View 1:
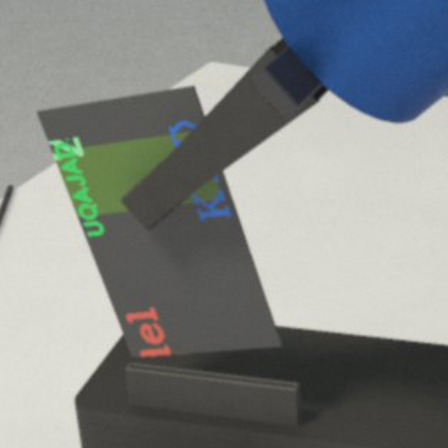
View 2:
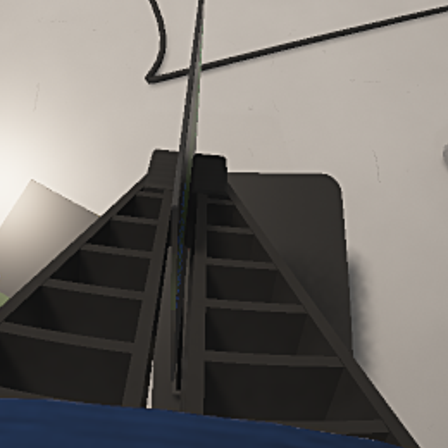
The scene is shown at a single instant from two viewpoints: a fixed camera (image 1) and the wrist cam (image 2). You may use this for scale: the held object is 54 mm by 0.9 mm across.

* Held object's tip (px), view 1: (205, 351)
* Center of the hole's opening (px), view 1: (211, 375)
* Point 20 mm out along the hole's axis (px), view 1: (206, 321)
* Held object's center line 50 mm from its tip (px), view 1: (153, 209)
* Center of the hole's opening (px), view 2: (181, 300)
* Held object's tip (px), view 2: (182, 291)
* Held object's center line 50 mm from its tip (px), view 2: (186, 193)
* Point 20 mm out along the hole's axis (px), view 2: (182, 288)
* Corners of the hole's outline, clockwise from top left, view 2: (181, 218), (186, 218), (181, 387), (176, 387)
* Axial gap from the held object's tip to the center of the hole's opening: 8.6 mm
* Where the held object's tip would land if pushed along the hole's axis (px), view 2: (181, 296)
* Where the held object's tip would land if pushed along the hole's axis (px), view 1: (207, 374)

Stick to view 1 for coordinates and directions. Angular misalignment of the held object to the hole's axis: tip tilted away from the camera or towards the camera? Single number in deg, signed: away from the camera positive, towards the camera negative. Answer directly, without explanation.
-5.5

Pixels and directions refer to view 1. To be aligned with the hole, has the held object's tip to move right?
Yes

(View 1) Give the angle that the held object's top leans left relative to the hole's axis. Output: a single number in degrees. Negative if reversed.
13.2

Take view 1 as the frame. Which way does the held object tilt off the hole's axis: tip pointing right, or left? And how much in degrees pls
Right, 13.2°

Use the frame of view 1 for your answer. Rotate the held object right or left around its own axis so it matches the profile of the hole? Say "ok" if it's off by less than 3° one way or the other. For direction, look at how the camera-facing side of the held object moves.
Right

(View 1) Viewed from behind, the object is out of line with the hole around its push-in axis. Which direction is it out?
Clockwise
